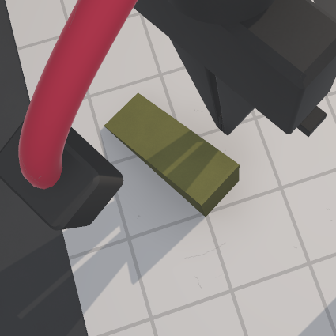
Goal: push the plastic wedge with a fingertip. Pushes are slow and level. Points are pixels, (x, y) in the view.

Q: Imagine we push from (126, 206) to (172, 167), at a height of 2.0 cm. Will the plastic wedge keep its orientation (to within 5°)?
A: Yes.
